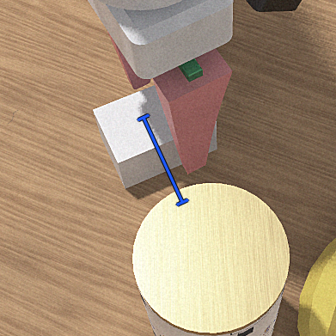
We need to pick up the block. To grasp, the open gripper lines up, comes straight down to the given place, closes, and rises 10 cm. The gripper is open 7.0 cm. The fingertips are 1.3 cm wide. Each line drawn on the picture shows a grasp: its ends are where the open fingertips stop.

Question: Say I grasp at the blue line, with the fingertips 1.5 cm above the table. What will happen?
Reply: A finger hits the block on the way in.
